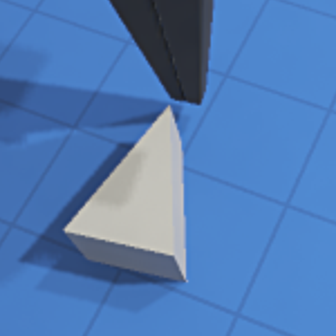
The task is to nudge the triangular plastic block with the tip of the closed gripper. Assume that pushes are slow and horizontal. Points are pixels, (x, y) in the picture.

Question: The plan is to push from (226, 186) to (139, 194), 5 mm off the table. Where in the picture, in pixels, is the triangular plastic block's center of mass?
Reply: (144, 210)

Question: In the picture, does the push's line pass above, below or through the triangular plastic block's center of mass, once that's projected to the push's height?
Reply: Above it

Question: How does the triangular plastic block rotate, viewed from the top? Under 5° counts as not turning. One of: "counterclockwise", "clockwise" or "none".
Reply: counterclockwise
